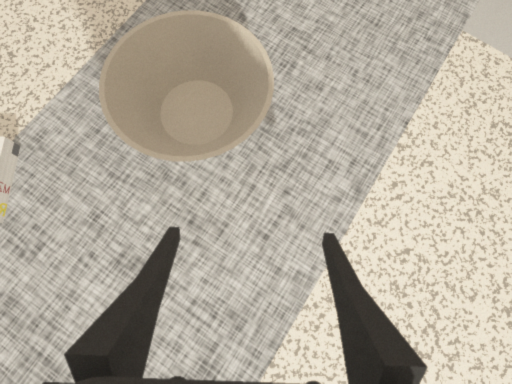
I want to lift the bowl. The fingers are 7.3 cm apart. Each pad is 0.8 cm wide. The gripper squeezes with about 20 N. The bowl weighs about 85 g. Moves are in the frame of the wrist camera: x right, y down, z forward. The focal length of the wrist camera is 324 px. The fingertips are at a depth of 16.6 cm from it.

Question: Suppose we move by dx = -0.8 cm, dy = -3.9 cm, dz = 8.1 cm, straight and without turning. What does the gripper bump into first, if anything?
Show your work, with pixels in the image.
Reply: Path of the gripper's tip: (251, 235) to (243, 170)
Height above the table: 6.3 cm to -0.4 cm
After 8.2 cm, a finger hits the table at (292, 179).
Answer: The table
